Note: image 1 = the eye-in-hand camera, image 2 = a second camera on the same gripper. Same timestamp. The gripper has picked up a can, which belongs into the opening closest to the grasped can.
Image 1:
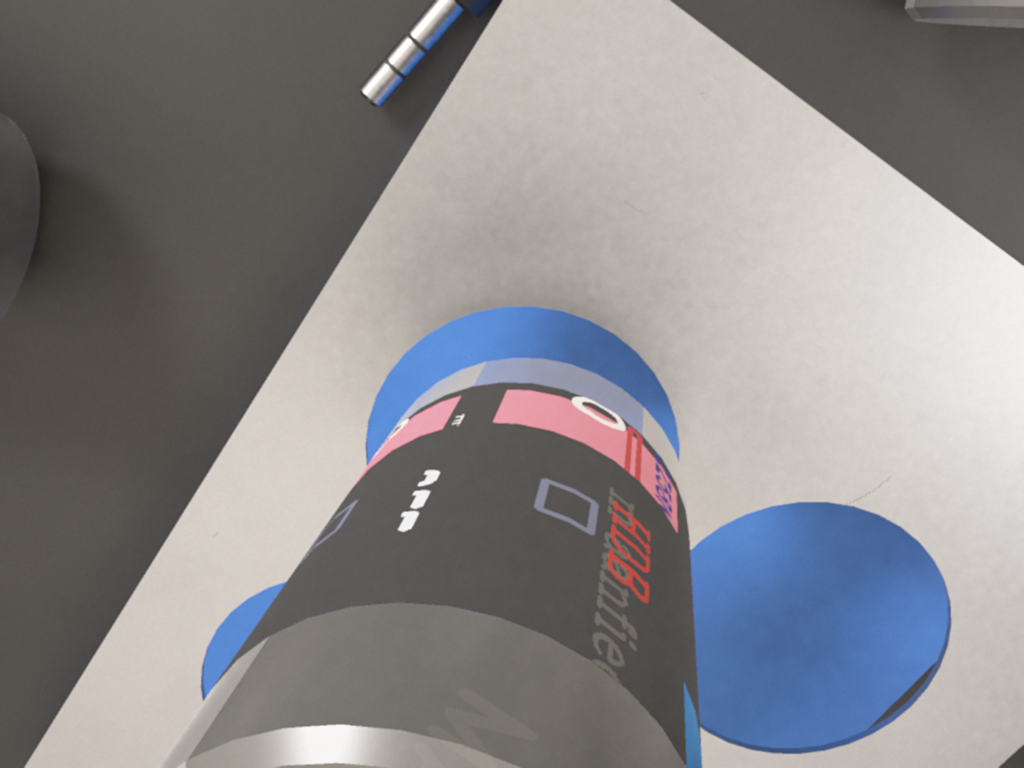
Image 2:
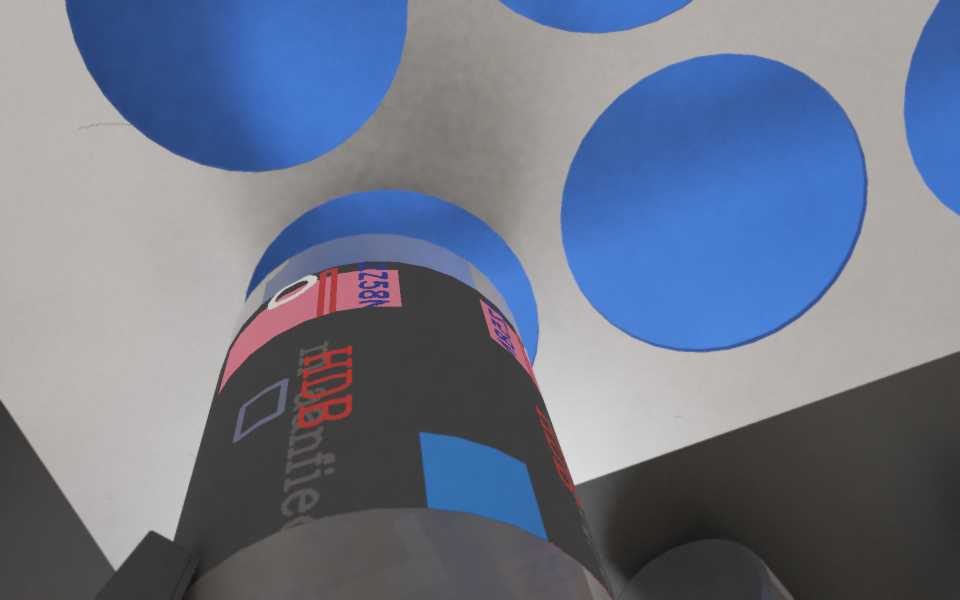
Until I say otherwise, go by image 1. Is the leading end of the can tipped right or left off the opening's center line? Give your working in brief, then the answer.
Leading end at [531, 500]
50 mm back along its center line: [484, 661]
If it were straight, that would be at [526, 665]
The difference has a component of 41.5 px left
At about 7.27 px/mm, that's 41.5 / 7.27 = 5.7 mm
Its tail end leans asin(5.7 / 50) = 7° that way, so its leading end points right
=> right
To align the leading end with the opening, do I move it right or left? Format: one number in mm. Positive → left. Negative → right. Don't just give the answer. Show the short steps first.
Leading end at [531, 500], opening at [521, 458]
Gap along the axis ≈ 18.8 mm
Pushed straight in, it lands at [532, 458]
Its miss has a component of 10.7 px right
Scale that way ≈ 4.88 px/mm
Offset = 10.7 / 4.88 = 2.2 mm
=> 2.2
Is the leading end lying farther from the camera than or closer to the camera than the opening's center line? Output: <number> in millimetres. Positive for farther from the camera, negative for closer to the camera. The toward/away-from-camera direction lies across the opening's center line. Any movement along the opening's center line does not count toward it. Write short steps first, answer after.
Image 1: leading end at [531, 500], opening at [521, 458]
Image 2: leading end at [377, 365], opening at [391, 333]
Let g be the gap along the axis, d the offset away from image 1's camera, and s the offset to the right in image 1
s ≈ 2.2 mm
In image 1 it looks 7.7 mm out along the axis: 0.41 g + 0.91 d - 0.01 s = 7.7
In image 2 it looks 6.6 mm out along the axis: 0.4 g - 0.82 d - 0.41 s = 6.6
Solving: g = 18.8 mm, d = 0.0 mm
=> 0.0
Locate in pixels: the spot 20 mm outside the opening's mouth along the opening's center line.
[519, 502]
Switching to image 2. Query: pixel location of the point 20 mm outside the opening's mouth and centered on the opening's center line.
[385, 374]
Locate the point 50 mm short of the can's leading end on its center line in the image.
[384, 532]
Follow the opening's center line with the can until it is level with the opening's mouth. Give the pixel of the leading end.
[383, 328]
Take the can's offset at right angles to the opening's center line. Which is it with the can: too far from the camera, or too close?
Too close to the camera, 1.0 mm.
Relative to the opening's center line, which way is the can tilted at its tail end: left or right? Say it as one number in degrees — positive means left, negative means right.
-6
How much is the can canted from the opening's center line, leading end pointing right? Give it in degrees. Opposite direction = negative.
-6
